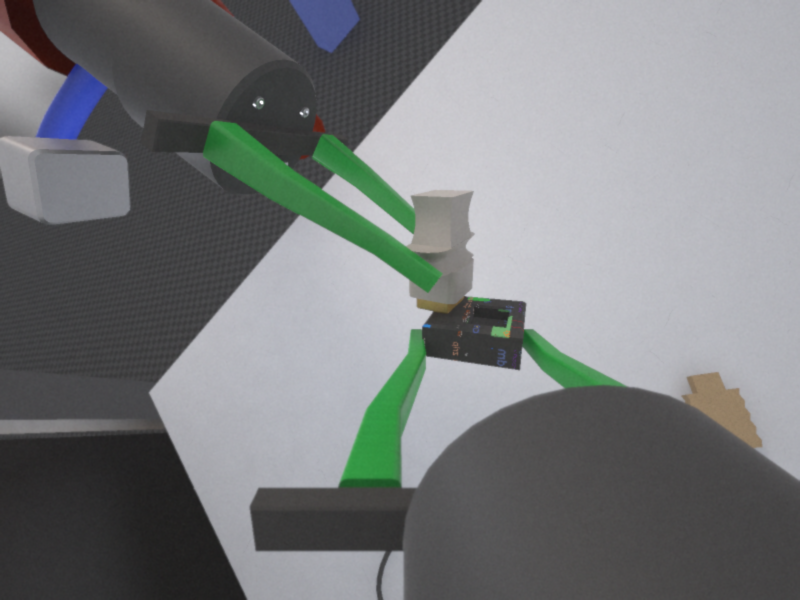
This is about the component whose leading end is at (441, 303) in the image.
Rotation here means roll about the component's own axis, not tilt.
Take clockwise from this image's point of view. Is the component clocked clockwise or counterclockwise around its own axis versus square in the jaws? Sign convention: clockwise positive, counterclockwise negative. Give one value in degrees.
+10
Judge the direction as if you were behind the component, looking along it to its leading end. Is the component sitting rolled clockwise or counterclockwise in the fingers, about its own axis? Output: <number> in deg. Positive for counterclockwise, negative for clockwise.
-10
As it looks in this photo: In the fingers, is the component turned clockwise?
yes
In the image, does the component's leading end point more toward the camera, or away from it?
away
